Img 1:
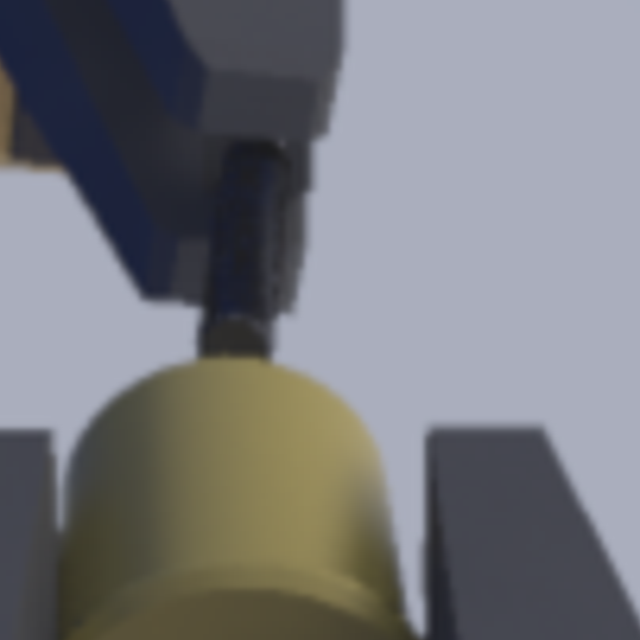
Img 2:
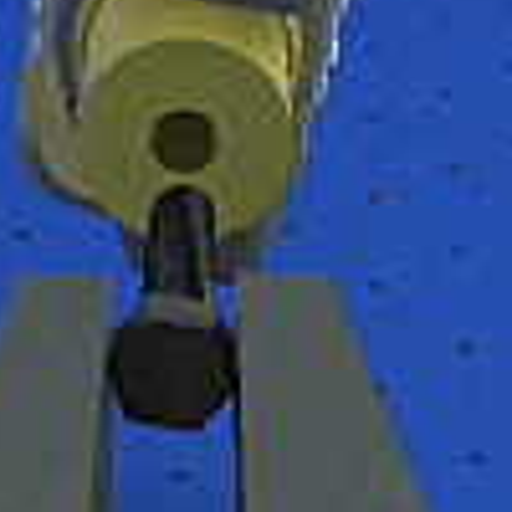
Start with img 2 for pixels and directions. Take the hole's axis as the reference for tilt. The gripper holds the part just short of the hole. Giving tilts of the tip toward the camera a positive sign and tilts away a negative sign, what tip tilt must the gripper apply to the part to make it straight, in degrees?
+5.4°
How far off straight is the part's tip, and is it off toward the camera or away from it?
5.4°, away from the camera
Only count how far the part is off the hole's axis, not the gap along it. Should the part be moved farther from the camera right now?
Yes
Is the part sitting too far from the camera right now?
No
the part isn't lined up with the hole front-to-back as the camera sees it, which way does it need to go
back, away from the camera
